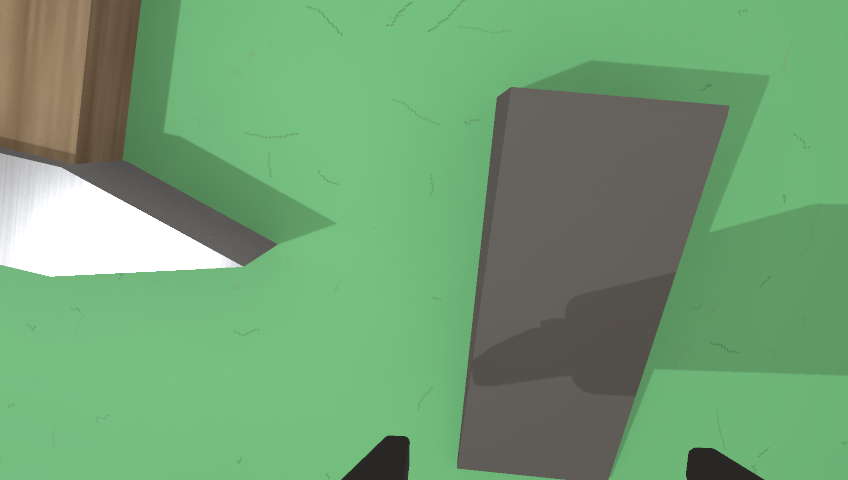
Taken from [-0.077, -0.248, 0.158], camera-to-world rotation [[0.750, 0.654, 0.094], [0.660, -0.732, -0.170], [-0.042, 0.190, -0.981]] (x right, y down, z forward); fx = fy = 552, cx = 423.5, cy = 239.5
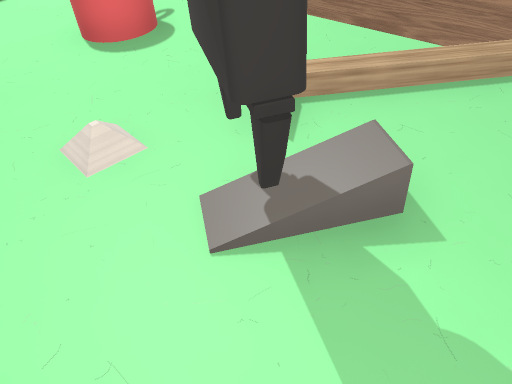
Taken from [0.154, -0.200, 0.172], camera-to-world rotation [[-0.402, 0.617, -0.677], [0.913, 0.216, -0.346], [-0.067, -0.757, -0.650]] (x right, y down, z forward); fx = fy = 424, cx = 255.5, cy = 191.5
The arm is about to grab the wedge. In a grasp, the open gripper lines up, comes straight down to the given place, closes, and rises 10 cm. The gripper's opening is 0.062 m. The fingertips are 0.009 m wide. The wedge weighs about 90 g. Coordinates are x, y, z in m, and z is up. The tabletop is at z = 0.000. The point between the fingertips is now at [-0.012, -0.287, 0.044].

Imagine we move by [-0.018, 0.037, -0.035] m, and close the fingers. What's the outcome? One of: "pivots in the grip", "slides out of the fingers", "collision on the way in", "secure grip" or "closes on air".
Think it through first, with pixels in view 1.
Open fingertips: [457, 252] and [687, 258]
Their height above the table: 0.009 m
Way in: clear.
The fingers overlap it by 0.016 m from their tips.
Width at the pads: 0.046 m
Once gripped, the pads press on it head-on.
Weight: about 90 g
Center of mass: [570, 256], 0.001 m horizontally from the middle of where it's gripped
The pads can hold that.
Answer: secure grip

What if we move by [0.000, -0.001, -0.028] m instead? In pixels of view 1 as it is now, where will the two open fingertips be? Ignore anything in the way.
[413, 398] and [640, 407]

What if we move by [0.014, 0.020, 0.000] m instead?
[516, 430] and [800, 441]

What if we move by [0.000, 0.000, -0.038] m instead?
[418, 379] and [631, 386]

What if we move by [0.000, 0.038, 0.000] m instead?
[525, 334] and [820, 343]
